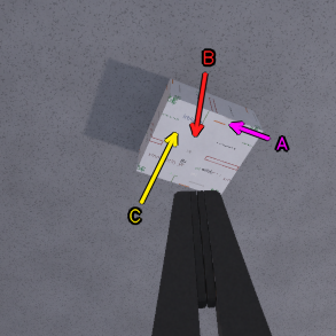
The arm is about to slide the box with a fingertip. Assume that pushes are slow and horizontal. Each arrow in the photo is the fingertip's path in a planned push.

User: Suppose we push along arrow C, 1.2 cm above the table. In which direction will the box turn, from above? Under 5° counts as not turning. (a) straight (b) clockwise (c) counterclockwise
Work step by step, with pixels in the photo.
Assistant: The push goes from [141, 202] to [175, 134].
In the photo, it goes mostly up.
The center of mass is at [196, 140].
The push's line passes left of the center of mass.
Pushing up, left of the center of mass, turns it clockwise.
Answer: b
